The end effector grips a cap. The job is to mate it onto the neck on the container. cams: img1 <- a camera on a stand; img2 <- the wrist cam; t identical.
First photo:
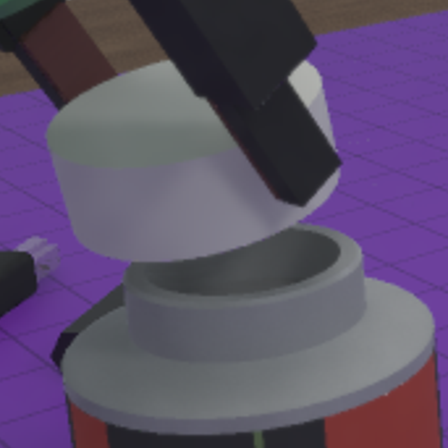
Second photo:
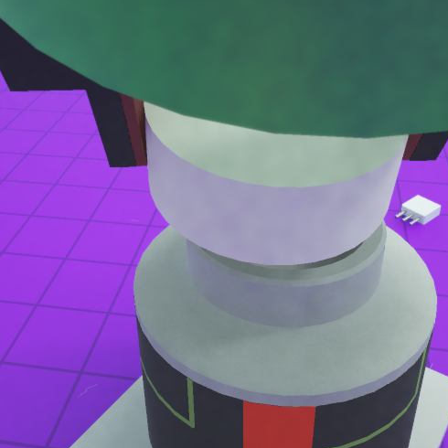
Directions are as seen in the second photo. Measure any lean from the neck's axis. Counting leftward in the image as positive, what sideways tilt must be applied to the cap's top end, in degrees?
3°
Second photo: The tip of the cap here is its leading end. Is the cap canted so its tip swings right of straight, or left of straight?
Left
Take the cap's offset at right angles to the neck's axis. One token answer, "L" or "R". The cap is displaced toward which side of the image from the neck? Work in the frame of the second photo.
L
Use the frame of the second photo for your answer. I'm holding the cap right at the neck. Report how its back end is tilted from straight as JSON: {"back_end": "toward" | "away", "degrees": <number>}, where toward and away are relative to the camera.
{"back_end": "toward", "degrees": 10}
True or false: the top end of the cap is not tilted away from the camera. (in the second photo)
True
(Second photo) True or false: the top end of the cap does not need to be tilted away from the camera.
False
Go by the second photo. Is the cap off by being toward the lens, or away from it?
Toward the lens, 3.8 mm.
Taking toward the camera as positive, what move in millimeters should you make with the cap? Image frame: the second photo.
-3.8 mm
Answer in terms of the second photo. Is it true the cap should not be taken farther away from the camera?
No
